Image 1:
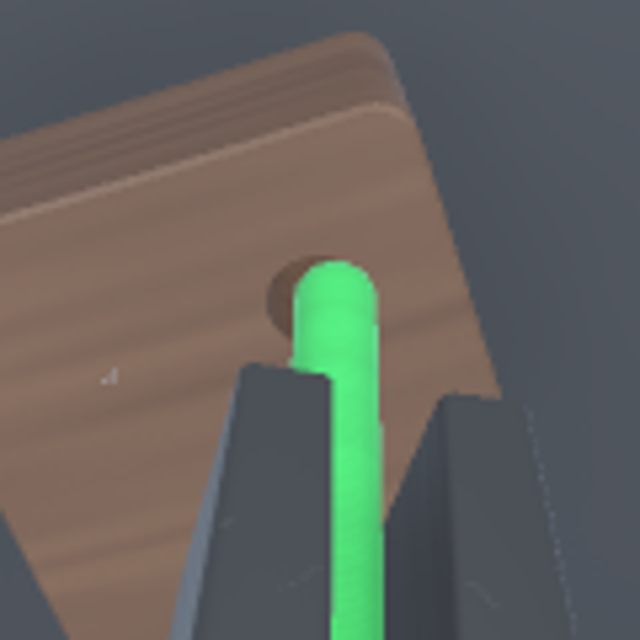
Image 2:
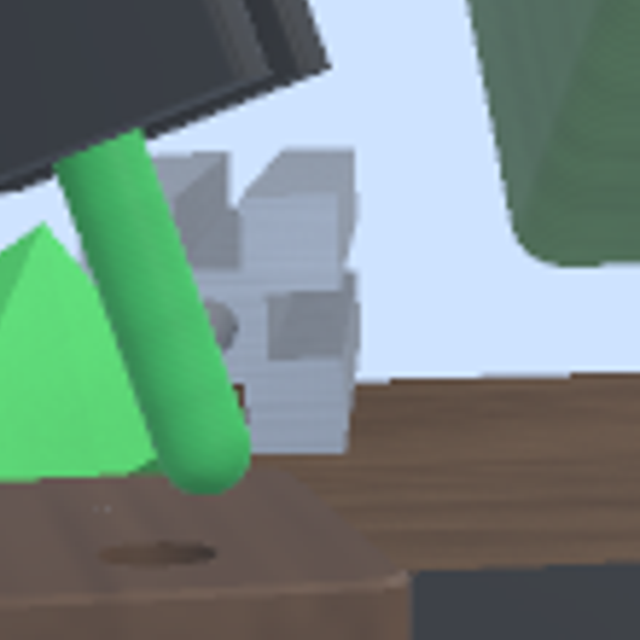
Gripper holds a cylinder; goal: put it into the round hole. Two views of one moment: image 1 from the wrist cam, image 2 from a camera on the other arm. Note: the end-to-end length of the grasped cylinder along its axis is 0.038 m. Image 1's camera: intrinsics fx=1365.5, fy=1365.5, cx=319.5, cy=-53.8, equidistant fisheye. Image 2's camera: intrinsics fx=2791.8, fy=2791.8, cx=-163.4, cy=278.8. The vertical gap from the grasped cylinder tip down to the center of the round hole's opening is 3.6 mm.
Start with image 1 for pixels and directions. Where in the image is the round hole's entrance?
x=316, y=301

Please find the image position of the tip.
x=335, y=274

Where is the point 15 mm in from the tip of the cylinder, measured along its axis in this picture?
x=334, y=457

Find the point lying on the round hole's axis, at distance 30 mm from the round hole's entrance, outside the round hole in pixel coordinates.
x=351, y=573

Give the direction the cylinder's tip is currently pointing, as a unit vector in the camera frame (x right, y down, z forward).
[0.01, -0.50, 0.87]

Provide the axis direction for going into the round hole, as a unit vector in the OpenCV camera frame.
[-0.06, -0.20, 0.98]

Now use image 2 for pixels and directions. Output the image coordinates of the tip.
x=219, y=492

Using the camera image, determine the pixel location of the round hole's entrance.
x=156, y=554

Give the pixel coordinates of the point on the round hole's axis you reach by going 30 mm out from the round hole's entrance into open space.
x=138, y=3

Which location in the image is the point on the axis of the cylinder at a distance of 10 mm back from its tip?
x=157, y=317

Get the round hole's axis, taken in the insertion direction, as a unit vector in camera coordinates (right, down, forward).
[0.04, 0.99, 0.09]

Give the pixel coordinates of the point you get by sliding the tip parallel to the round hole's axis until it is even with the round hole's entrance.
x=221, y=558

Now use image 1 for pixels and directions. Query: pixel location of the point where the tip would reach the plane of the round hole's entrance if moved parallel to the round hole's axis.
x=331, y=251

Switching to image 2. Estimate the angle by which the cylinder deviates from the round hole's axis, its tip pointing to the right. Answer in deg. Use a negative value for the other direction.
18

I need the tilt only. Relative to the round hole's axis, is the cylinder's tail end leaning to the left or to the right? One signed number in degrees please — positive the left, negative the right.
18

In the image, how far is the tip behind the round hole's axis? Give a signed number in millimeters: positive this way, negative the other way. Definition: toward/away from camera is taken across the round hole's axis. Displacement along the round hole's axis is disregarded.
-1.6

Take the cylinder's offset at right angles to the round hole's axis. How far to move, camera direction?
1.6 mm away from the camera.

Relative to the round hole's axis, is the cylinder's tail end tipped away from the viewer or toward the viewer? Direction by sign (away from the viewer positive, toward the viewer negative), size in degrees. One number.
7

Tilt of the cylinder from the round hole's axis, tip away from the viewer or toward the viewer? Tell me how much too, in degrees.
7° toward

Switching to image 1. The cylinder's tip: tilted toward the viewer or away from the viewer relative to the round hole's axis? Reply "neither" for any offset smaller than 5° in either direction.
Toward

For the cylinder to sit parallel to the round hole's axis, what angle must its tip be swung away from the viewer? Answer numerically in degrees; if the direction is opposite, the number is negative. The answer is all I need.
18

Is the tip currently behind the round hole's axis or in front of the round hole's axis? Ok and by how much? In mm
3.5 mm in front

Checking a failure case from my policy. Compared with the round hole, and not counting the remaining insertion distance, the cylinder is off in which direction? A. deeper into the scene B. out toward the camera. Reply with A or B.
B
